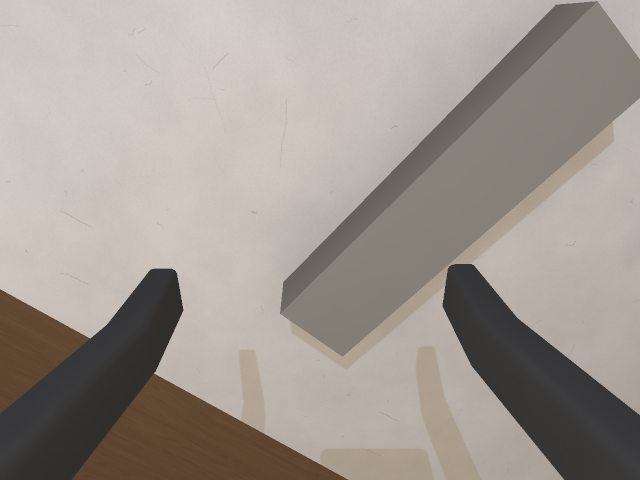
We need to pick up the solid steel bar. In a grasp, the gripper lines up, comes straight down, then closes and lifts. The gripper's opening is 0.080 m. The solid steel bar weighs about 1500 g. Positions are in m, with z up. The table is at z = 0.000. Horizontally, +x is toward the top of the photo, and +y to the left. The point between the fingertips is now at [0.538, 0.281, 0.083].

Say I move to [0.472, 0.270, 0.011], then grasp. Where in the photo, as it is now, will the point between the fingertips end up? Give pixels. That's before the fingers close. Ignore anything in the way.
[334, 321]

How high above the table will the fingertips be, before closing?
0.011 m

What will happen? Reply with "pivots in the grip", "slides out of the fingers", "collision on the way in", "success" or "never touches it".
slides out of the fingers

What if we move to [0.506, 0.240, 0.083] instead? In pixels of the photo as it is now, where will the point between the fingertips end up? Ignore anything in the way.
[435, 370]

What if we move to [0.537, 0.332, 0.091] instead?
[135, 309]

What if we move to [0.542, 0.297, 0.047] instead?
[269, 229]

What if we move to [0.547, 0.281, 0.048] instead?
[312, 217]

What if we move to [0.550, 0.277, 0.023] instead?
[320, 186]

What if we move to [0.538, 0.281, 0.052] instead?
[312, 243]

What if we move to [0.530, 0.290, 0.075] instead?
[286, 298]

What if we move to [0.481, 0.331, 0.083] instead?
[175, 425]
